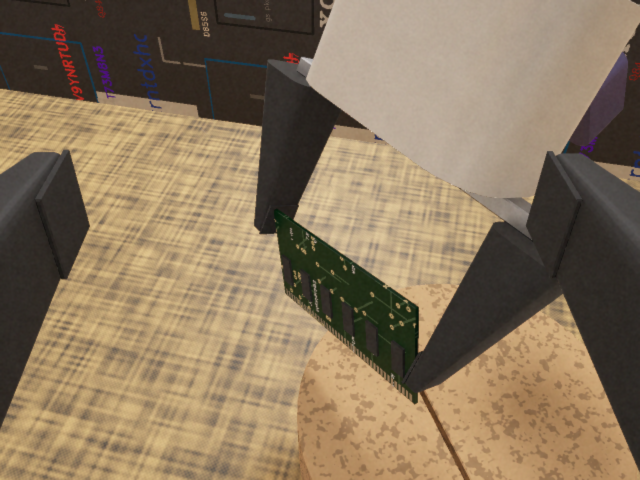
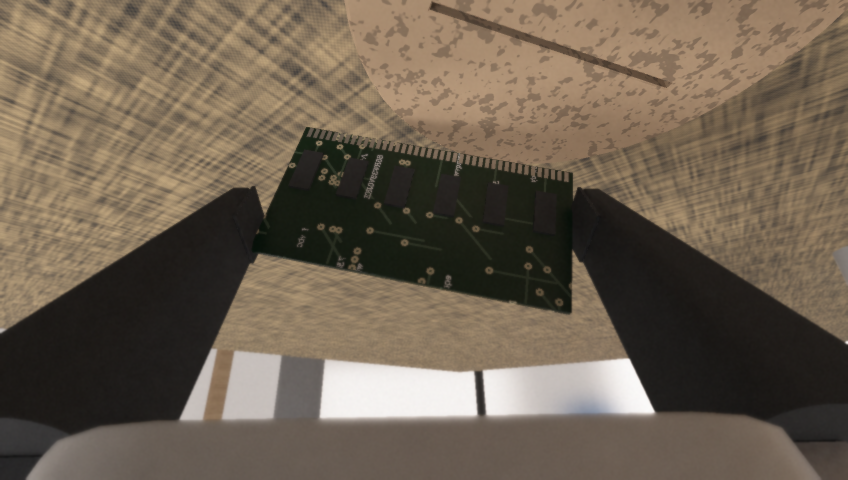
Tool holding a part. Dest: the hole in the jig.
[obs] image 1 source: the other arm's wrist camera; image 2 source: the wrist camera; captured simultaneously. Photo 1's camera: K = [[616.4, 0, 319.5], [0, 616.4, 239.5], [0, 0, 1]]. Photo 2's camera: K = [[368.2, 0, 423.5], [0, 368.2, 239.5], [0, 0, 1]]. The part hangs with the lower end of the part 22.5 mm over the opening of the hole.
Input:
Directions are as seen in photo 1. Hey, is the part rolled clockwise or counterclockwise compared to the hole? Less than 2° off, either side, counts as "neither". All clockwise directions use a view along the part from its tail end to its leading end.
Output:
Counterclockwise

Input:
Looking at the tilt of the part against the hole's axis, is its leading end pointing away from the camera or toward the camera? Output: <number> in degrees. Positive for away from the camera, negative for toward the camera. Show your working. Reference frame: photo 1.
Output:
Leading end at x=343, y=342
30 mm back along its center line: x=339, y=283
If it were straight, that would be at x=346, y=294
The difference has a component of 11.5 px away from the camera
At about 2.08 px/mm, that's 11.5 / 2.08 = 5.5 mm
Its tail end leans asin(5.5 / 30) = 11° that way, so its leading end points toward the camera
=> -11

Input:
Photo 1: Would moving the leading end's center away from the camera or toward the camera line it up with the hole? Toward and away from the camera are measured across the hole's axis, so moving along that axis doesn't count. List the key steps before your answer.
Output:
Photo 1: leading end at x=343, y=342, hole at x=434, y=414
Photo 2: leading end at x=436, y=150, hole at x=564, y=51
Let g be the gap along the axis, d the offset away from photo 1's camera, and s the offset to the right in photo 1
s ≈ -40.0 mm
In photo 1 it looks 16.4 mm out along the axis: 0.5 g + 0.85 d + 0.13 s = 16.4
In photo 2 it looks 12.0 mm out along the axis: 0.68 g - 0.72 d - 0.13 s = 12.0
Solving: g = 22.7 mm, d = 12.0 mm
=> Toward

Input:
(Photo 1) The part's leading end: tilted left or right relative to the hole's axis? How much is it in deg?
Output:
Right, 7°

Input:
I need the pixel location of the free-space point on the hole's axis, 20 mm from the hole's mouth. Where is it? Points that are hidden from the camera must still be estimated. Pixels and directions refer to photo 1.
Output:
x=440, y=388

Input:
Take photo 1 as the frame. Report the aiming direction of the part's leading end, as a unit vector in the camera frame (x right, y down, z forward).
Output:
[0.08, 0.83, 0.55]

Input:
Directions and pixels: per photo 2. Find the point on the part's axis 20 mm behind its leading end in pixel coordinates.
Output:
x=424, y=203

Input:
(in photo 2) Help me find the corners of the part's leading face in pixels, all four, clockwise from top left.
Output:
x=312, y=127, x=566, y=171, x=564, y=174, x=313, y=130

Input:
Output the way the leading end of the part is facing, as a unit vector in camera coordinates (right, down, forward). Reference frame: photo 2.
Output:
[0.19, -0.87, 0.46]

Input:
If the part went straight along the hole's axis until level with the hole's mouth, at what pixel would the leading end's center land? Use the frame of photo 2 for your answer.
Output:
x=434, y=96

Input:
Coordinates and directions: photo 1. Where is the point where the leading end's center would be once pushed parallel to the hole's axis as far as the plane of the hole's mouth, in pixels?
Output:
x=342, y=372

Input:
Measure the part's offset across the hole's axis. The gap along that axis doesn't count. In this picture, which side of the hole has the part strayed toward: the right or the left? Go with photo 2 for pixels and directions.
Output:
It has strayed toward the left.
